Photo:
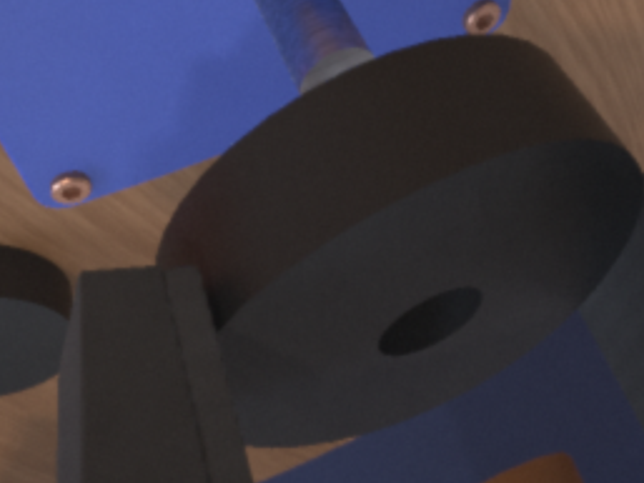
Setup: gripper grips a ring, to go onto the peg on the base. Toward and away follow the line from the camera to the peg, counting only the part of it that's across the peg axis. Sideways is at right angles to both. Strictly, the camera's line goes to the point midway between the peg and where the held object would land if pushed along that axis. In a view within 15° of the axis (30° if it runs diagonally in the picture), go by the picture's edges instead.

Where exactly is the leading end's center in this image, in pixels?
[375, 211]
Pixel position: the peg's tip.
[339, 80]
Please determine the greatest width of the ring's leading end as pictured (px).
460 px
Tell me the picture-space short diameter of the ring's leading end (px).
236 px
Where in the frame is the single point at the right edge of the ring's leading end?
[567, 88]
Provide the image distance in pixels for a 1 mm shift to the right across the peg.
10.5
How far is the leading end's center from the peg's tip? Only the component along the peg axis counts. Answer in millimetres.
17.2 mm
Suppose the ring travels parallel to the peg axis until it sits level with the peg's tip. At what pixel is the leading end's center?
[310, 76]
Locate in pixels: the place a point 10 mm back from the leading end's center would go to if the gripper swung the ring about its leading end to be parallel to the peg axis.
[419, 306]
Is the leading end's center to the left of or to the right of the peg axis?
left
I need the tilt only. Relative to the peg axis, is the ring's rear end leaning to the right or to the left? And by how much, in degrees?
right, 1°
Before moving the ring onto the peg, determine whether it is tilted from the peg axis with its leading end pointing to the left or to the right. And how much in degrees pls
left, 1°
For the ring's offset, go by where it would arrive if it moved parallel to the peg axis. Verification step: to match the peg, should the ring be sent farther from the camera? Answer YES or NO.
YES
